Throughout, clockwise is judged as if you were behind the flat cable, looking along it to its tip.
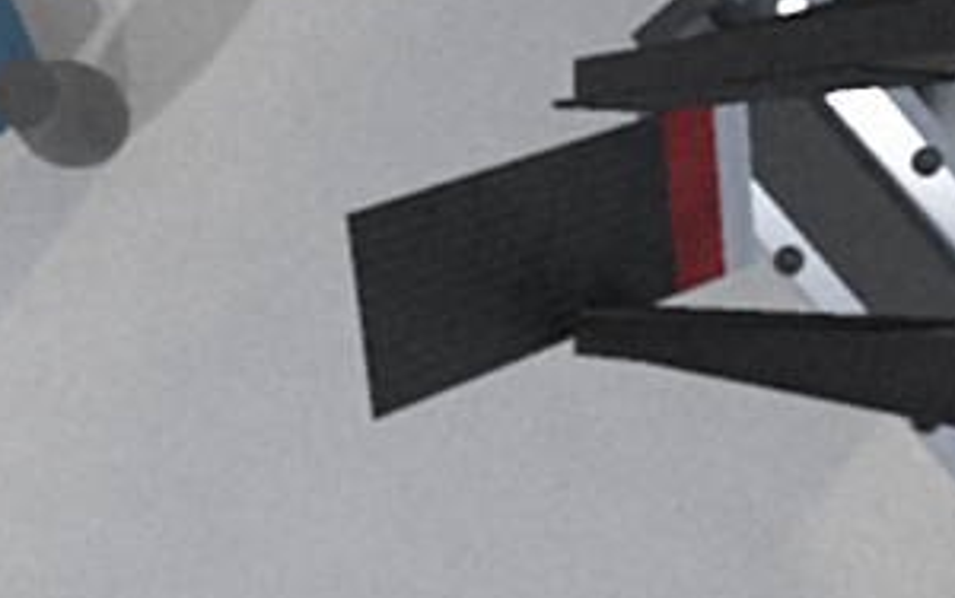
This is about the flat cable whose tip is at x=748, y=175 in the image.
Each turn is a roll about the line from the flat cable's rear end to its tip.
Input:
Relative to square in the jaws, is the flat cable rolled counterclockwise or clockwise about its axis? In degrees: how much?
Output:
Clockwise, 8°
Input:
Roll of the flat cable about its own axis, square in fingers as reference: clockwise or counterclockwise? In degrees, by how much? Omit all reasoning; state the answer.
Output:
Clockwise, 8°
